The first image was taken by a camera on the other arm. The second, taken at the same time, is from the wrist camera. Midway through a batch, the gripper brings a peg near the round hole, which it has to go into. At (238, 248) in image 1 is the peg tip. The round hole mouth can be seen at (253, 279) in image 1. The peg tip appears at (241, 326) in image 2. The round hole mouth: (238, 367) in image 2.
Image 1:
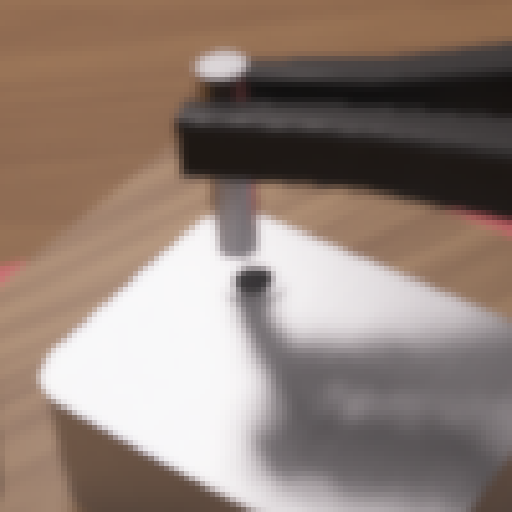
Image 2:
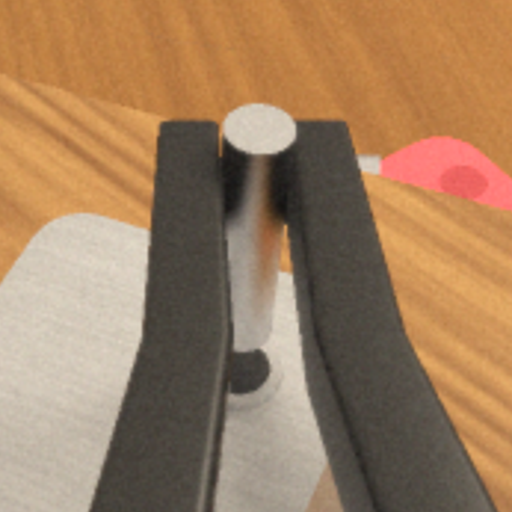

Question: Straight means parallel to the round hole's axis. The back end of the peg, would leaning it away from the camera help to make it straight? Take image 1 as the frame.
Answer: No

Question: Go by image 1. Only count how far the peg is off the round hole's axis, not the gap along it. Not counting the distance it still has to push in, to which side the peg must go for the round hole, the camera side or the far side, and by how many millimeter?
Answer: To the camera side, 1.1 mm.

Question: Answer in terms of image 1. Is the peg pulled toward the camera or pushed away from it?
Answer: pushed

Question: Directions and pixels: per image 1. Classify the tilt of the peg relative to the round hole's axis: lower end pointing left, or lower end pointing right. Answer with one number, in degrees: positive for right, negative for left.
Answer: -1
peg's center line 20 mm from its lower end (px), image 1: (228, 138)
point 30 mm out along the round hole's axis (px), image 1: (234, 124)
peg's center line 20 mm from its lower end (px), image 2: (251, 212)
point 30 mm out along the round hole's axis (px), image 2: (228, 199)
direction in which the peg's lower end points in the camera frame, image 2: [0.00, 0.71, 0.70]
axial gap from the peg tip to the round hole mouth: 5.6 mm
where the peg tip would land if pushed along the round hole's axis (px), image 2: (242, 354)
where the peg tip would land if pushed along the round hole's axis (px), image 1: (242, 275)
